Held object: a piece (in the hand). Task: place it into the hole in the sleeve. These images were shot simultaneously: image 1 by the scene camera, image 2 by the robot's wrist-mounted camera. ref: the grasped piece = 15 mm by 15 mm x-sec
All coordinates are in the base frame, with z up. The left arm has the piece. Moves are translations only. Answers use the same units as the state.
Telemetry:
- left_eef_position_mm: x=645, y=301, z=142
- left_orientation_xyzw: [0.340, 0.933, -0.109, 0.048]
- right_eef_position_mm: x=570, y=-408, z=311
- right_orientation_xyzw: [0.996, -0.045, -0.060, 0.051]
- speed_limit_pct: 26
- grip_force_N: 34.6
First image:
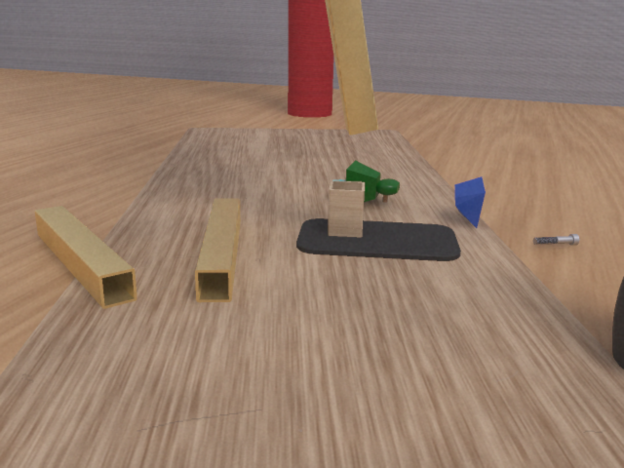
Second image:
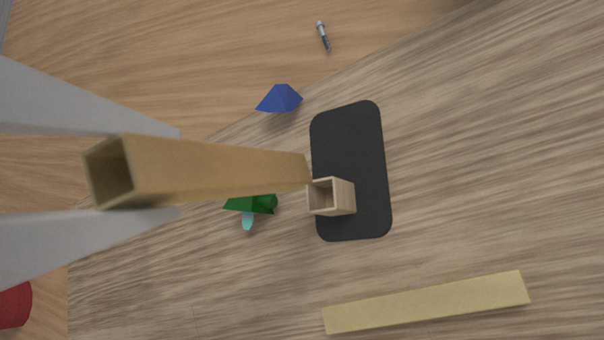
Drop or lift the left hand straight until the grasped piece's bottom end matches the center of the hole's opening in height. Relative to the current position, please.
x=0, y=0, z=-32
